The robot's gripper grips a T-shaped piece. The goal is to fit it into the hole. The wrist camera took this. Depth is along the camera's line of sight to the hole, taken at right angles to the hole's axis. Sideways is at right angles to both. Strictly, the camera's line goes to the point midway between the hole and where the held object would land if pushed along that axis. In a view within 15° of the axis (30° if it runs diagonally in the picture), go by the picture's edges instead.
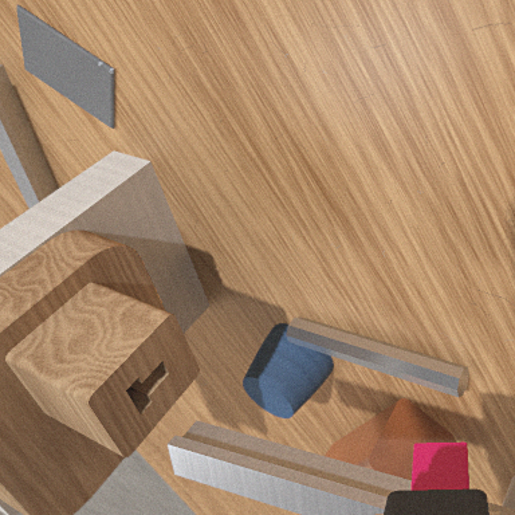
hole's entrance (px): [150, 384]
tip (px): [183, 442]
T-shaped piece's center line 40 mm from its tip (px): [359, 494]
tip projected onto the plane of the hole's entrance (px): [131, 415]

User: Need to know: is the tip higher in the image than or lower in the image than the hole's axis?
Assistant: lower

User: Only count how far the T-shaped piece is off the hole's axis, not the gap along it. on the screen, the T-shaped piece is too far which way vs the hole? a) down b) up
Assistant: a

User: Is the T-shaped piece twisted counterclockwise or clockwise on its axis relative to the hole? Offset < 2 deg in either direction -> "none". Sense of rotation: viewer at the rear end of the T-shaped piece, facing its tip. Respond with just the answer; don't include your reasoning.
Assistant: clockwise

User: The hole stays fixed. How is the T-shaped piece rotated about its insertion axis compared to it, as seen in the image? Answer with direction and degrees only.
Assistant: clockwise 13.2 degrees

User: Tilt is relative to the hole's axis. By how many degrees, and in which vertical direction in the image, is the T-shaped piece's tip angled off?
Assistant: 7.5° down

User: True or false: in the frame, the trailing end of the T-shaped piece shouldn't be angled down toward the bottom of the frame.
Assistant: False
